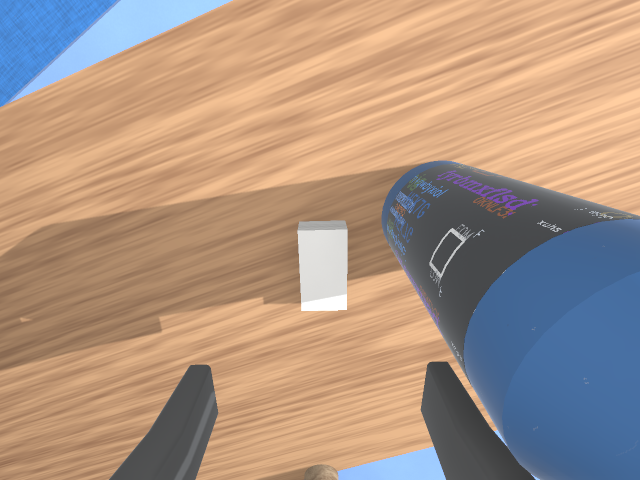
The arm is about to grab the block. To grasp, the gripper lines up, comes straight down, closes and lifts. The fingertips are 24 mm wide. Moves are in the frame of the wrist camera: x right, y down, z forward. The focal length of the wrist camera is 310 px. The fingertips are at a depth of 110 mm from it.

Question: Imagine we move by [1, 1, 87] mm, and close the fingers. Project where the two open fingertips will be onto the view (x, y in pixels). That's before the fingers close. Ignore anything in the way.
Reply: [263, 325] and [379, 323]

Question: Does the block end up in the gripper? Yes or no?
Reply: No

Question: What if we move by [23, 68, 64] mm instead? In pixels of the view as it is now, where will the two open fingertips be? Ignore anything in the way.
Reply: [293, 457] and [426, 455]
